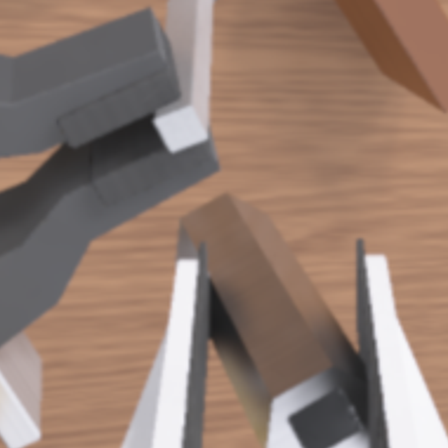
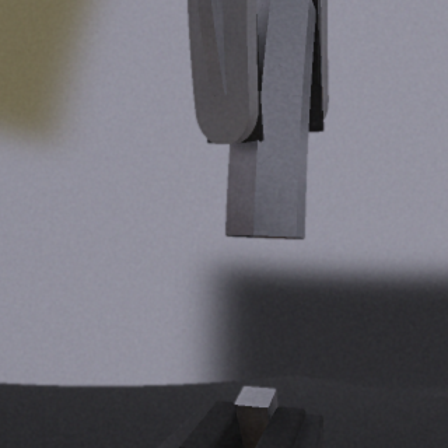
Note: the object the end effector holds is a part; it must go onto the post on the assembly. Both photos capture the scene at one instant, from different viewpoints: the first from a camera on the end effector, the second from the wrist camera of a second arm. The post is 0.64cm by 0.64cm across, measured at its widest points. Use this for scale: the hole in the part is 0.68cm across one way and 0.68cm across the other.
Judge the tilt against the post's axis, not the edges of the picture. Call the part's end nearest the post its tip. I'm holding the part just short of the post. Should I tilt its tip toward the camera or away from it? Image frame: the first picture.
Toward the camera.

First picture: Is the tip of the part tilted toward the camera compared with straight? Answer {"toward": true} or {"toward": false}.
{"toward": false}

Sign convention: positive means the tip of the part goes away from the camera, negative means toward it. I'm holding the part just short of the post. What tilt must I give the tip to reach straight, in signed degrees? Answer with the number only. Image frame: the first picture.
-7

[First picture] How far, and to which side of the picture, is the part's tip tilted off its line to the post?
15° to the left

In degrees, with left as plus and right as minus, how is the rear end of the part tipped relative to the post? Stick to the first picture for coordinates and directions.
-15°

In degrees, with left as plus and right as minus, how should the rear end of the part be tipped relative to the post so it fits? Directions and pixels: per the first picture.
+15°

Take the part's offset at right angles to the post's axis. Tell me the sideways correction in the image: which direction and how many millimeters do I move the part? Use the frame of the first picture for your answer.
Left, 6 mm

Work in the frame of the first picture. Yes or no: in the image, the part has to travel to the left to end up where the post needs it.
Yes
